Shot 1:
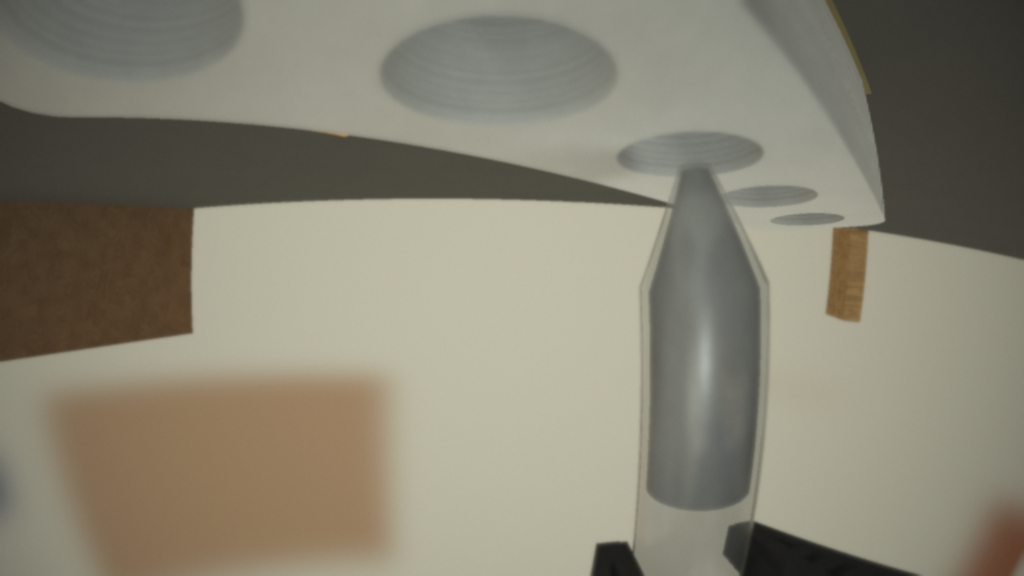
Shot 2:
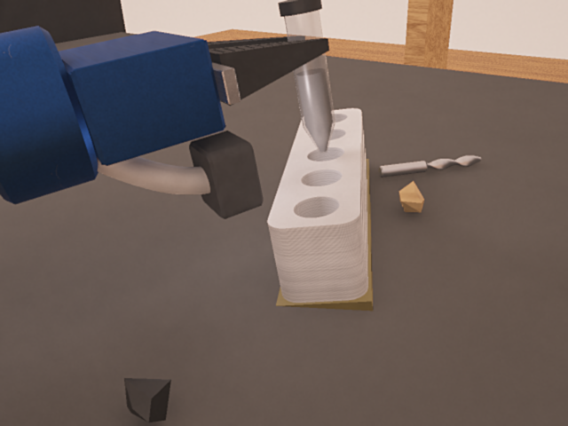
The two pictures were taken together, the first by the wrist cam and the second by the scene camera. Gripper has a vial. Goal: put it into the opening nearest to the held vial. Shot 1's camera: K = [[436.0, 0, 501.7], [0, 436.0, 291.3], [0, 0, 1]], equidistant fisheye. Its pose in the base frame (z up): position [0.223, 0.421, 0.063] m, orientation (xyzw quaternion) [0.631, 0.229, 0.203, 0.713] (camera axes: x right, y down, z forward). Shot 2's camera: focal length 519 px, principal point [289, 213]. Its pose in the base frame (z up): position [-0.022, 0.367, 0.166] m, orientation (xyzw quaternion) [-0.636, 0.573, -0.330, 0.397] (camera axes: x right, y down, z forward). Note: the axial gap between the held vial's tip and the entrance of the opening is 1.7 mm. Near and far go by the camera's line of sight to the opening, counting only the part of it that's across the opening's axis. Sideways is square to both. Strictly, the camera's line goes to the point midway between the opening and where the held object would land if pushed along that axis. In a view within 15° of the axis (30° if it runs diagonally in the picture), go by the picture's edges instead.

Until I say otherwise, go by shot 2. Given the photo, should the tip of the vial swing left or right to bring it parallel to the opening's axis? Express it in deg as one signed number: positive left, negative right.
1
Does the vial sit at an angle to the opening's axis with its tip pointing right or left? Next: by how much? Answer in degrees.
Right, 1°
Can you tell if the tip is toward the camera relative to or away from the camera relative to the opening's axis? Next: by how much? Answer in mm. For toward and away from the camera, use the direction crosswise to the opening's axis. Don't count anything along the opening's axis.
Toward, 0.6 mm
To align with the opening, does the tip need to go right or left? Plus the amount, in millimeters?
Right, 1.1 mm
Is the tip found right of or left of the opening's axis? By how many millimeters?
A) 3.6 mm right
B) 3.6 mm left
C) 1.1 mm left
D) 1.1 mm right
C
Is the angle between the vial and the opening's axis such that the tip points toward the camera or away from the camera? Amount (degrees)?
Toward, 2°
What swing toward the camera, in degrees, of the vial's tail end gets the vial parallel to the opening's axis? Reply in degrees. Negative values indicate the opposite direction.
2
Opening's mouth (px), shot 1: [690, 157]
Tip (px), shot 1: [694, 166]
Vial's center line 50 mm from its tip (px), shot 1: [697, 487]
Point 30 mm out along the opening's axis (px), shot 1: [695, 353]
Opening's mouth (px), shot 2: [325, 154]
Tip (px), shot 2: [323, 152]
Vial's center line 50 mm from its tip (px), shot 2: [310, 71]
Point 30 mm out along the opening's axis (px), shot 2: [319, 107]
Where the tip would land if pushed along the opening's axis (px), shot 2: [323, 154]
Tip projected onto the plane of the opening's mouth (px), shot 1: [693, 155]
